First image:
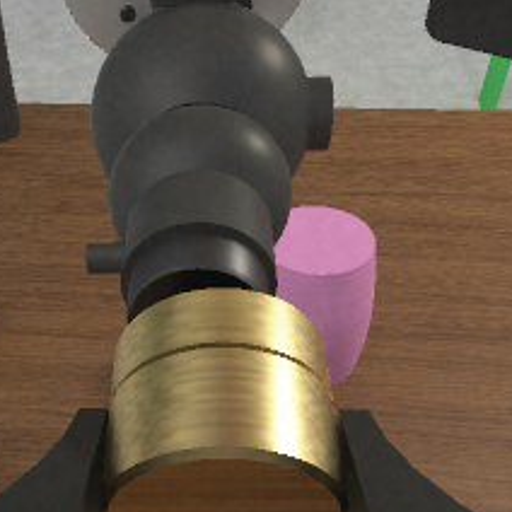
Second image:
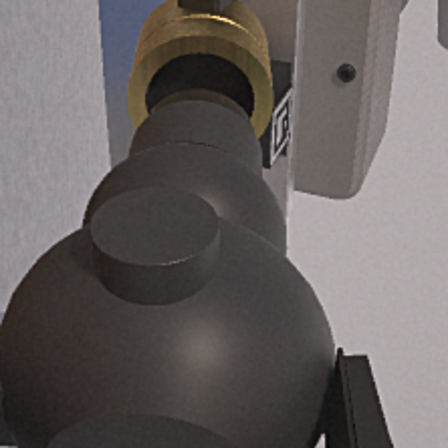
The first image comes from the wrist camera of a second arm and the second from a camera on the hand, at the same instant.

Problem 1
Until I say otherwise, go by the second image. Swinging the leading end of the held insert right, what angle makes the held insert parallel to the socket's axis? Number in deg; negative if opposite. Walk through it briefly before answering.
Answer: Leading end at [199, 135]
50 mm back along its center line: [172, 322]
If it were straight, that would be at [192, 324]
The difference has a component of 19.9 px left
At about 7.27 px/mm, that's 19.9 / 7.27 = 2.7 mm
Its rear end leans asin(2.7 / 50) = 3° that way, so its leading end points right
Final answer: -3

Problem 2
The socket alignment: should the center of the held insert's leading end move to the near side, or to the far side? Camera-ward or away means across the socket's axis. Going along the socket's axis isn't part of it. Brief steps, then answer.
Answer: The second image: leading end at [199, 135], socket at [200, 101]
The first image: leading end at [197, 323], socket at [218, 364]
Let g be the gap along the axis, d the offset away from the second image's camera, and s the offset to the right in the second image
s ≈ 0.1 mm
In the second image it looks 6.4 mm out along the axis: 0.48 g + 0.88 d = 6.4
In the first image it looks 6.1 mm out along the axis: 0.76 g - 0.02 d + 0.65 s = 6.1
Solving: g = 8.0 mm, d = 2.9 mm
Final answer: Near side

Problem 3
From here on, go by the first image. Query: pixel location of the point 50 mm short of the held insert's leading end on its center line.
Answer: [200, 145]

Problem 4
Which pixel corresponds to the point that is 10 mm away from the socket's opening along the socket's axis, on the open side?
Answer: [217, 313]

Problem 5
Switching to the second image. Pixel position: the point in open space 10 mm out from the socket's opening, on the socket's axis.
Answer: [198, 128]

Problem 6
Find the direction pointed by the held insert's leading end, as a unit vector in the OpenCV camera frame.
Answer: [0.05, -0.56, 0.82]

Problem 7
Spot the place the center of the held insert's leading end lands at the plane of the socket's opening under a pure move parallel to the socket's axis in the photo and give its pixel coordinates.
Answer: [200, 114]

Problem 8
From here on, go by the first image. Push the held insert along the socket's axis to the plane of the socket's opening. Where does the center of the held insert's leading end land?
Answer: [197, 365]

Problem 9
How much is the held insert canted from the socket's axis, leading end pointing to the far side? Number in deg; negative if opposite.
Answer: -3

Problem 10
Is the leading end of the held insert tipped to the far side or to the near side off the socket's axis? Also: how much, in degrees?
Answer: Near side, 3 degrees

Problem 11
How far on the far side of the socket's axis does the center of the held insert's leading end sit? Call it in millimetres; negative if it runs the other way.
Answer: 0.0
